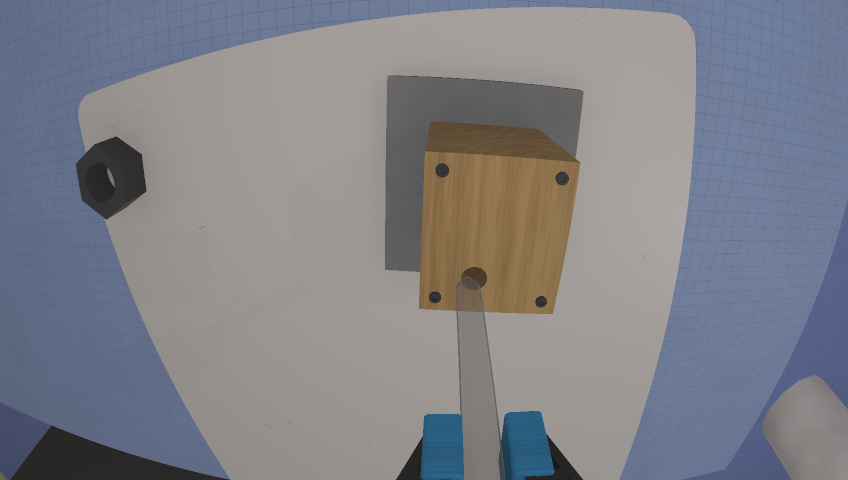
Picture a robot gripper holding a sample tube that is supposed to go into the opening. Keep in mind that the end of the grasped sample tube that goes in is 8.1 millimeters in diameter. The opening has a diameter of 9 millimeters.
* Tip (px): x=467, y=279
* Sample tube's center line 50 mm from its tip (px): x=476, y=381
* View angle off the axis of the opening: 29.5°
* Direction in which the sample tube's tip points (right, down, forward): [0.04, -0.41, 0.91]
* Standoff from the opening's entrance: 0.002 m
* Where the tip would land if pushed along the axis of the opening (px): x=466, y=276
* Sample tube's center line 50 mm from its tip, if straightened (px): x=476, y=381
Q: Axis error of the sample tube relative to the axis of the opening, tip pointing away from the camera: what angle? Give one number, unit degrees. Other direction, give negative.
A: 0.0
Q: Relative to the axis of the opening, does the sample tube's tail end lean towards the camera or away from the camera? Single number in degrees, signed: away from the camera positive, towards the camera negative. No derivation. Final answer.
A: 0.0
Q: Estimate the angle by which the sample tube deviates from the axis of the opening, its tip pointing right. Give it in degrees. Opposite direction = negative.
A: 0.0
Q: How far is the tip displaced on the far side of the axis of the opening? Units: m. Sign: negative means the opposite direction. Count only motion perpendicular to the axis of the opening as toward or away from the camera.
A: -0.001
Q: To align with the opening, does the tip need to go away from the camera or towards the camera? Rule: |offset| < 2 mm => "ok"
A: ok
